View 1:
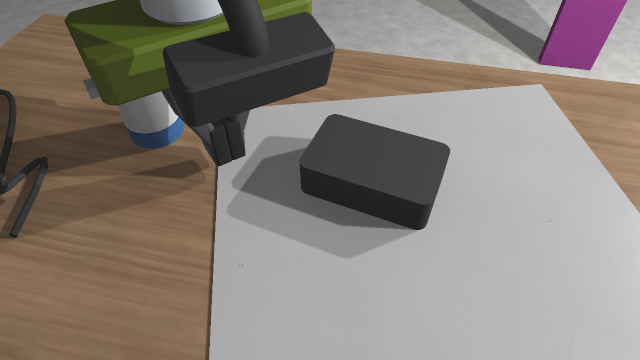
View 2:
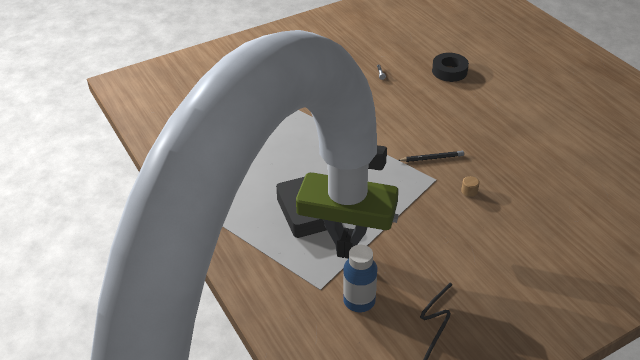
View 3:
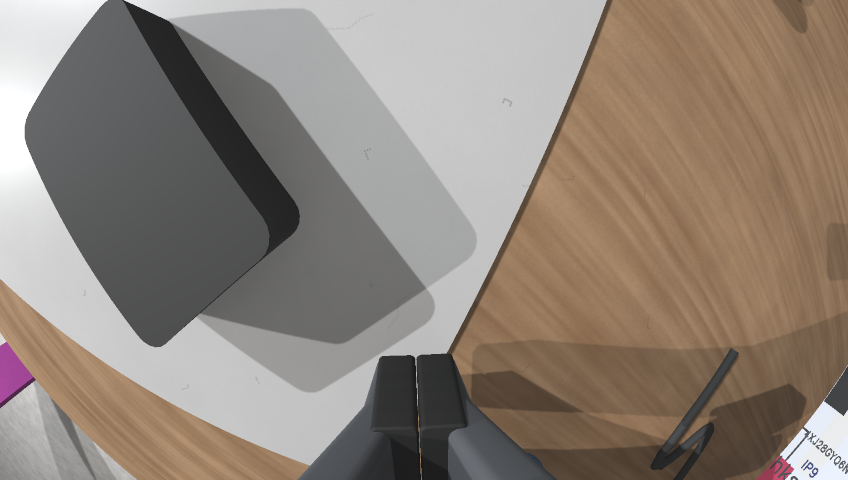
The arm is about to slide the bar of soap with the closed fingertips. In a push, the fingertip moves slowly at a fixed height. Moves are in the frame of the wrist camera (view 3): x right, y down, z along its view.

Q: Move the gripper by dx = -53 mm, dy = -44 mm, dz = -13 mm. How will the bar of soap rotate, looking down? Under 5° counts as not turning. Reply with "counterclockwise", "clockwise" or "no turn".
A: no turn

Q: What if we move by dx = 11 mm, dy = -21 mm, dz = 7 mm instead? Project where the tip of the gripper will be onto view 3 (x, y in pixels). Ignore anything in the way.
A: (453, 316)

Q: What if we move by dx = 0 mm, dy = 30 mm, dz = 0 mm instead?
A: (417, 475)
